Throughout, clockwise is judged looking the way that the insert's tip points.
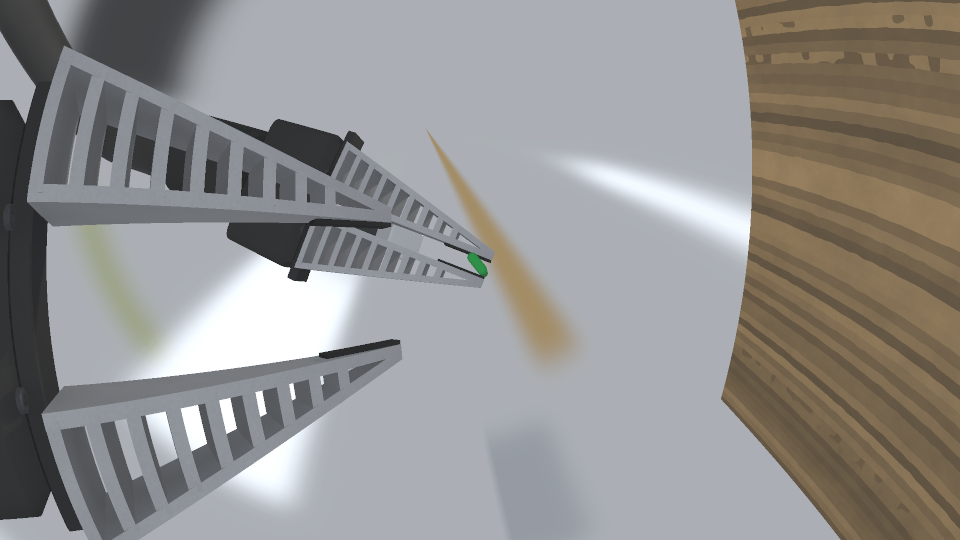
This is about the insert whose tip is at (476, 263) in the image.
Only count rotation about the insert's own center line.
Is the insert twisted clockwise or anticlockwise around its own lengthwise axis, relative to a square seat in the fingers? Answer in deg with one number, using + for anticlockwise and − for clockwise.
+30
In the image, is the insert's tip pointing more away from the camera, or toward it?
toward
